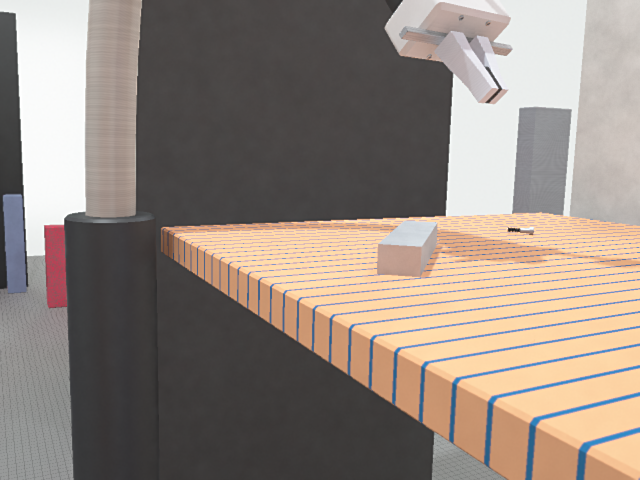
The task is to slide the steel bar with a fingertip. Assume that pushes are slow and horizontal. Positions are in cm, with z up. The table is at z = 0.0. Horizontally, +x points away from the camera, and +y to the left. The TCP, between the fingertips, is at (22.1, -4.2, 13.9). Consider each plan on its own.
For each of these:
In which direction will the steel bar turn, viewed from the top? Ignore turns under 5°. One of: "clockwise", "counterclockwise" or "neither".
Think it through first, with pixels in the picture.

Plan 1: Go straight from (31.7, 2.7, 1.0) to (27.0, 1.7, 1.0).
Center of mass: (411, 244)
Path: (389, 234) to (405, 241)
Looking along the push, its line passes 0.6 cm left of the center of mass.
Pushing on the left turns it clockwise.
Answer: clockwise

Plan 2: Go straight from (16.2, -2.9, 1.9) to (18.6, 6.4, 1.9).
Center of mass: (411, 244)
Path: (487, 252) to (360, 244)
Looking along the push, its line passes 6.3 cm left of the center of mass.
Pushing on the left turns it clockwise.
Answer: clockwise
